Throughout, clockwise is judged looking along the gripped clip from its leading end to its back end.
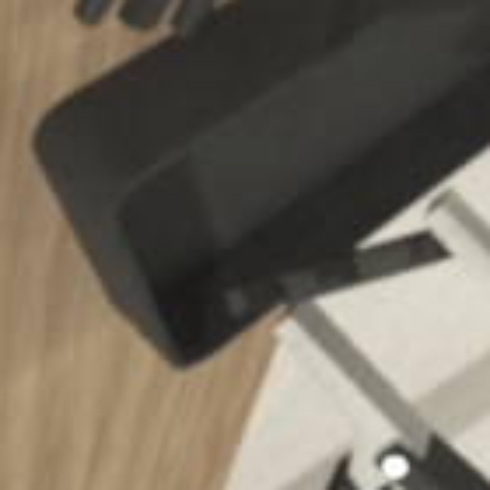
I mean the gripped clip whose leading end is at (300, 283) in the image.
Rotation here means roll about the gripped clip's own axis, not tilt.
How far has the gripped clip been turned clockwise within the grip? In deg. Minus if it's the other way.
19

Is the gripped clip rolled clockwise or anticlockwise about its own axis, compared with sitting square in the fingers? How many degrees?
clockwise, 19°
